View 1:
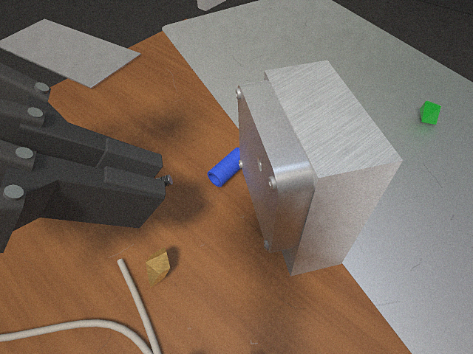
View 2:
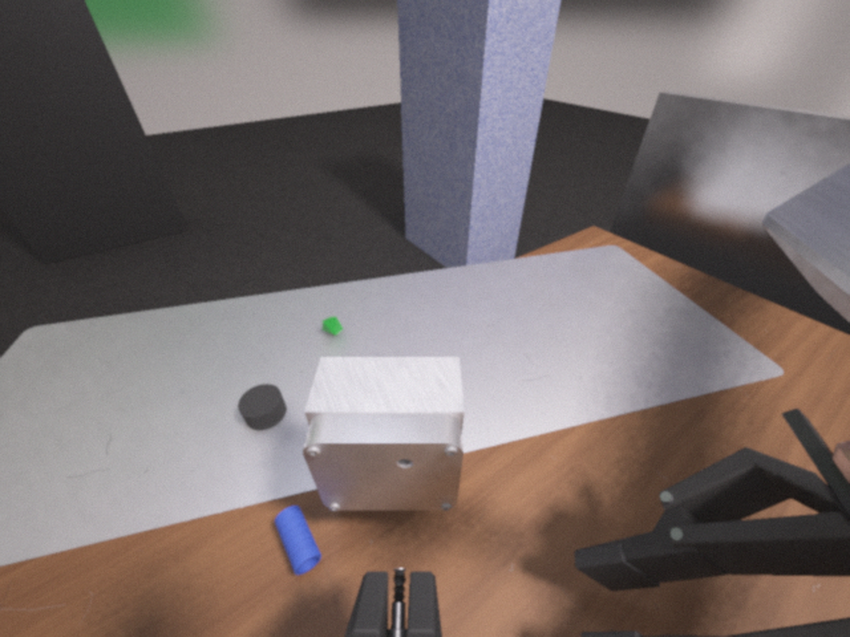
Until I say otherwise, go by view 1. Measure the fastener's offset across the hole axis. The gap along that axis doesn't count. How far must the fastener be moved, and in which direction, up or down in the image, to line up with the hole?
1 mm down
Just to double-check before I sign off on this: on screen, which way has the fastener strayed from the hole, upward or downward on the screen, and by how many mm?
Upward, 1 mm
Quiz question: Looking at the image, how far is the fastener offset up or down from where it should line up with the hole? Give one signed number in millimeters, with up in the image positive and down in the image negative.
+1 mm
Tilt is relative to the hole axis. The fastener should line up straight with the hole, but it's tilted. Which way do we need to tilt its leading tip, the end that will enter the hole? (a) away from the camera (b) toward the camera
a
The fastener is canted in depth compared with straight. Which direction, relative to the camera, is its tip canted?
Toward the camera
